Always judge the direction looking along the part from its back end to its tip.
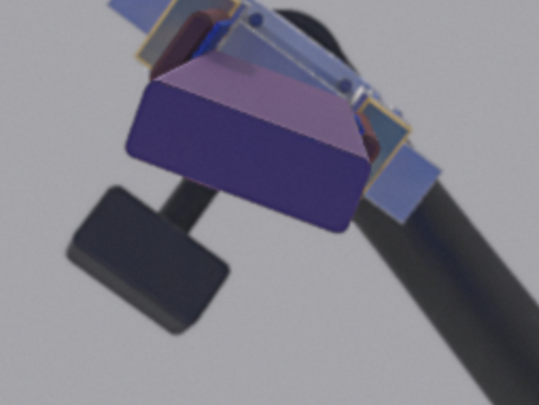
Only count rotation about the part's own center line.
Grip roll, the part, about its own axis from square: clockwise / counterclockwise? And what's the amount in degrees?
16° clockwise
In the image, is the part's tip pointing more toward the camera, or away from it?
Toward
